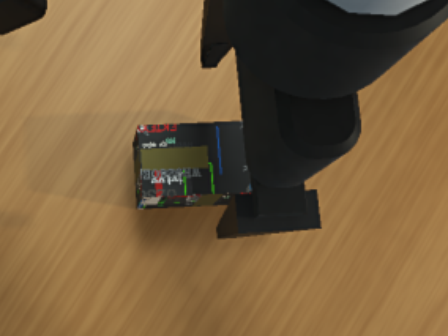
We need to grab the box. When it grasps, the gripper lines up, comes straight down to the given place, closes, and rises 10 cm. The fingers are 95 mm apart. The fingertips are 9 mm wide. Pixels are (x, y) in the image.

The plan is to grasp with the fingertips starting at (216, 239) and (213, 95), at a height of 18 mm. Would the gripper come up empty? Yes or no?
No
